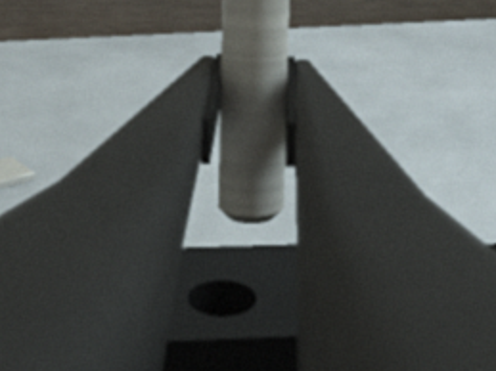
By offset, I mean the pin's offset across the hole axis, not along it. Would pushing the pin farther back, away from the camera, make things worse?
No
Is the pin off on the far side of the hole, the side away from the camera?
No
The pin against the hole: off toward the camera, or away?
toward the camera
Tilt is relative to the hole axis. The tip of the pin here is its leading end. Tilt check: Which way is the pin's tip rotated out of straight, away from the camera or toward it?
The tip is rotated 8° toward the camera.
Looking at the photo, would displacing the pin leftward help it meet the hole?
Yes
